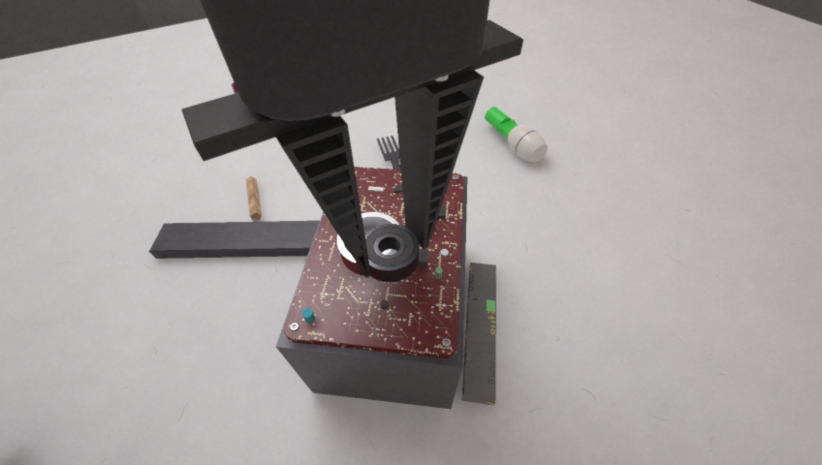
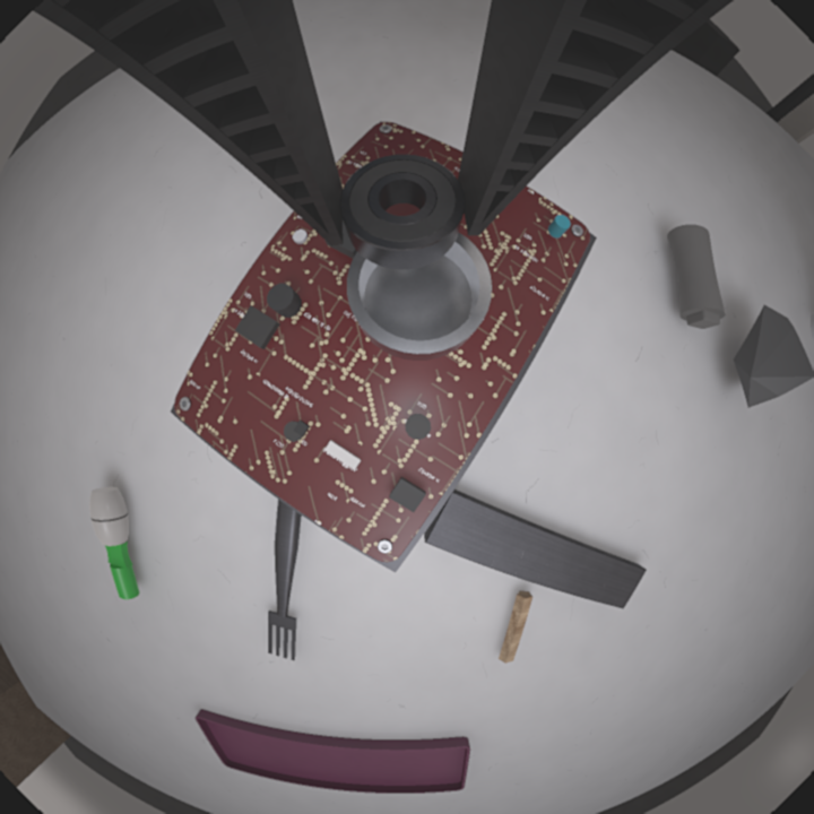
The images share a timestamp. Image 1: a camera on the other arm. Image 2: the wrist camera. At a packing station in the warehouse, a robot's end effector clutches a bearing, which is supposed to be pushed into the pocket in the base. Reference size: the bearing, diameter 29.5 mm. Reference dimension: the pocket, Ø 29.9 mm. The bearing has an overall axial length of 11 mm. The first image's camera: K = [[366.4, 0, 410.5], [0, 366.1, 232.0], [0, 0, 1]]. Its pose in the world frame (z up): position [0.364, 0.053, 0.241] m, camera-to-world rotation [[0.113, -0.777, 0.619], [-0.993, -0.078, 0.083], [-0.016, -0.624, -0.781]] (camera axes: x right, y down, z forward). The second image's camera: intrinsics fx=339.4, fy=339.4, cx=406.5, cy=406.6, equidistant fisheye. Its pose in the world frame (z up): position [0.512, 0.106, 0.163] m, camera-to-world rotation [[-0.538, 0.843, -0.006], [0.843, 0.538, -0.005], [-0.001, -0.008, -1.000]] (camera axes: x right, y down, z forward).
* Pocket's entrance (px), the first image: [370, 236]
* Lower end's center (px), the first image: [390, 258]
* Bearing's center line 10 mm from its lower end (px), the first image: [389, 246]
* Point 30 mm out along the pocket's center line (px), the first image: [363, 198]
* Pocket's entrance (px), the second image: [419, 282]
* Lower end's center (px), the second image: [403, 220]
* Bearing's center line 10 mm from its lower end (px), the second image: [402, 198]
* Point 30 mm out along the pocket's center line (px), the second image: [425, 217]
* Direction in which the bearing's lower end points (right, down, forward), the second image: [0.00, 0.01, 1.00]
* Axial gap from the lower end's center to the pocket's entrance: 0 mm
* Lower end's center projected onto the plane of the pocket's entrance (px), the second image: [403, 220]
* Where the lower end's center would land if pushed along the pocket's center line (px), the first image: [390, 258]
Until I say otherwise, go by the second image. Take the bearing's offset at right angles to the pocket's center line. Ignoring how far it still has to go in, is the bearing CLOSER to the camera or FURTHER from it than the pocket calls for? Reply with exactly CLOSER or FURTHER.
FURTHER
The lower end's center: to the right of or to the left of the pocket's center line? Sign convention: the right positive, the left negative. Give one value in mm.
-5
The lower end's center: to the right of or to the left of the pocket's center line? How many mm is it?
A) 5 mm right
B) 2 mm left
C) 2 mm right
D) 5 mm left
D
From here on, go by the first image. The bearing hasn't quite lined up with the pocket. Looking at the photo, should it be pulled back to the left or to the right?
It should be pulled back to the left.
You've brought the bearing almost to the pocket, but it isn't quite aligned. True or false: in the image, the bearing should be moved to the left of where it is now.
True
